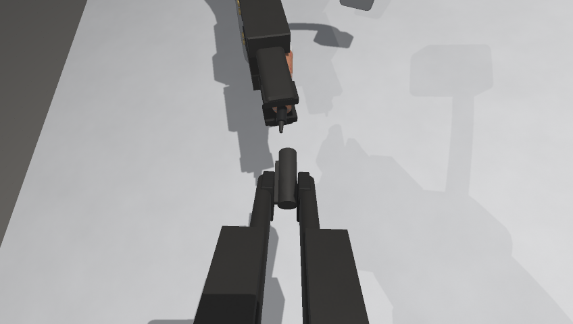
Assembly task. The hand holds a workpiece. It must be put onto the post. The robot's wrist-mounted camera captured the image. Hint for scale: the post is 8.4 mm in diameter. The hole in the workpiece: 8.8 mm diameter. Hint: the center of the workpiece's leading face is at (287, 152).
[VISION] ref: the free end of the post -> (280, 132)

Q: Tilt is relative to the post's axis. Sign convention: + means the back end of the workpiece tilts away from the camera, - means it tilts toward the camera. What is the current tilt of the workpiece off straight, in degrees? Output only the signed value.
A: -5

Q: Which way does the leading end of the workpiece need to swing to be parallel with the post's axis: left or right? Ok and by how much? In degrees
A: Right, 1 deg

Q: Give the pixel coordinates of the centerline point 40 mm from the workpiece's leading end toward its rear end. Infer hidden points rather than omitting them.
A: (287, 204)

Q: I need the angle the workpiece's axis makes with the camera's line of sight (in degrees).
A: 54 deg

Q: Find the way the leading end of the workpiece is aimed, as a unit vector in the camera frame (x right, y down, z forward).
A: [0.00, -0.83, 0.56]

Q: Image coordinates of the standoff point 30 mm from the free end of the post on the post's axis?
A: (279, 167)

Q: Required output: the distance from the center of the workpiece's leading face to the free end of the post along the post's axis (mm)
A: 20.1 mm

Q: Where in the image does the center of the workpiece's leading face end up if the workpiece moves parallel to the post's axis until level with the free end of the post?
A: (288, 129)

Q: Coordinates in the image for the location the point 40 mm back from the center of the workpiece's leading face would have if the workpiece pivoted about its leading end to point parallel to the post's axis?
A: (286, 206)

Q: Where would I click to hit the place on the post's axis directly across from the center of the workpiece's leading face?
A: (279, 155)
